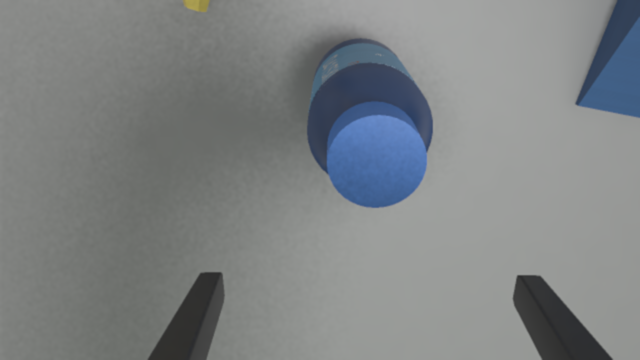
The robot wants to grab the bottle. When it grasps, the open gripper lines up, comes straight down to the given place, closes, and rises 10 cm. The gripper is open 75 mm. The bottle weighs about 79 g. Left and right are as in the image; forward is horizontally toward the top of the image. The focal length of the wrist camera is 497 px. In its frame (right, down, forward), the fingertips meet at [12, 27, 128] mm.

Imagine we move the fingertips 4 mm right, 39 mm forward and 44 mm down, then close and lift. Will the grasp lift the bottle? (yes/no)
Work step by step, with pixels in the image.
Open fingertips: [255, 94] and [499, 94]
Their height above the table: 74 mm
Way in: clear.
The fingers overlap it by 21 mm from their tips.
They meet a corner or a slope.
That's too steep for friction to hold.
Answer: no
